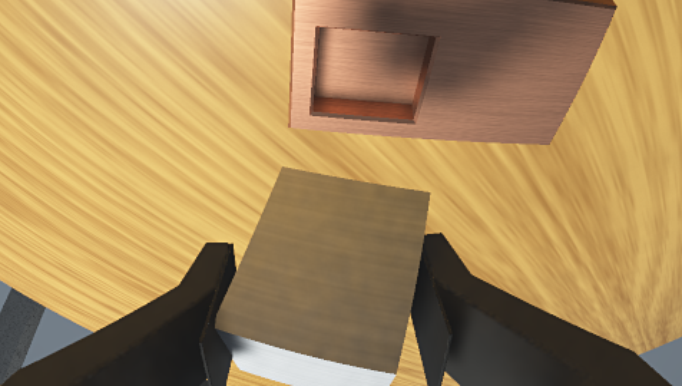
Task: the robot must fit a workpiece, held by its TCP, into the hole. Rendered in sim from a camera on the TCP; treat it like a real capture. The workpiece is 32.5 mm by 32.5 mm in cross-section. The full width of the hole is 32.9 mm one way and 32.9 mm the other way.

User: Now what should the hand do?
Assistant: Swing the workpiece's back end 11° right, pivoting on its leading end. Twist it 6° clockwise, as seen from its back end. Move the workpiece 5 mm right and 6 mm towards the camera. Then slide it straight in.
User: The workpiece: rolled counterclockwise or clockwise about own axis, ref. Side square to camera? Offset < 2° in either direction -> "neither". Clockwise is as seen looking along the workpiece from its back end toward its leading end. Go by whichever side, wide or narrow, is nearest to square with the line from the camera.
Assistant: counterclockwise
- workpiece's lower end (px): (352, 220)
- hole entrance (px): (370, 79)
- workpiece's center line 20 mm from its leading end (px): (330, 294)
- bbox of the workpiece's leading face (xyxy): [282, 166, 430, 263]
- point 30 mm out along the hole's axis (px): (372, 158)
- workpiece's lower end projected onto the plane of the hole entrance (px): (355, 94)
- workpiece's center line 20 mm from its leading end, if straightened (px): (348, 297)
